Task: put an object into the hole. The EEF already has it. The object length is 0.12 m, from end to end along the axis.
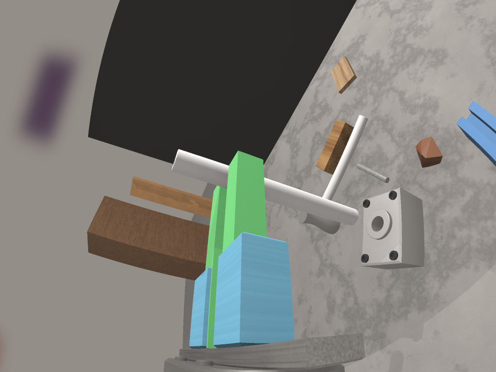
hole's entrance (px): [377, 223]
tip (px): [352, 217]
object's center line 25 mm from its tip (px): [325, 208]
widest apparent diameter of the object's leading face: 17 px
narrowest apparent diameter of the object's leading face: 11 px
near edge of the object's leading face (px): [358, 219]
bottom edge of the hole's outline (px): [374, 231]
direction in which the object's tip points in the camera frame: [0.90, 0.29, 0.33]
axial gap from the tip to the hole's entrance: 25.9 mm
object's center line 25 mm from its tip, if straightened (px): [325, 208]
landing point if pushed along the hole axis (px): [374, 224]
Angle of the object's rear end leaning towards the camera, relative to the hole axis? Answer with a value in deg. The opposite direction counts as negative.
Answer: 0
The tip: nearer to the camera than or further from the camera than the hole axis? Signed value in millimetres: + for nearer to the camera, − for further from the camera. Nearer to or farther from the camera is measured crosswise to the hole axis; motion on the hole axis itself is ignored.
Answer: -2.4
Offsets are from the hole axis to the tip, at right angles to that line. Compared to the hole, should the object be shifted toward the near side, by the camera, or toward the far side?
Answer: Toward the near side, 2.4 mm.
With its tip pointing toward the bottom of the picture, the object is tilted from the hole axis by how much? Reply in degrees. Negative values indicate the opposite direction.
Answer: 0
